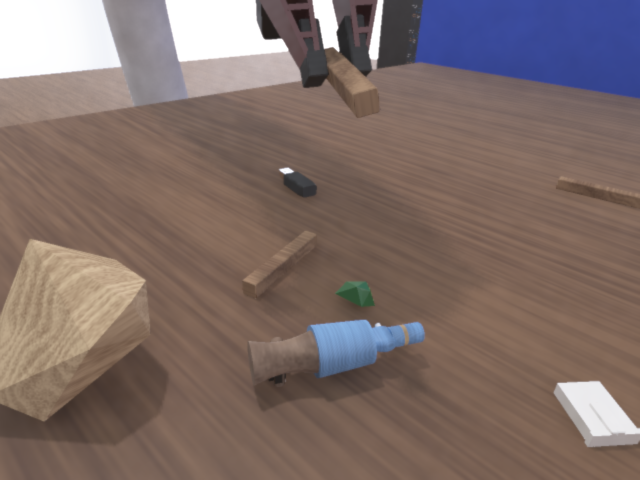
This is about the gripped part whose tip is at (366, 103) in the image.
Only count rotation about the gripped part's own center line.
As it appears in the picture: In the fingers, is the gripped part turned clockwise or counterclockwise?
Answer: Counterclockwise
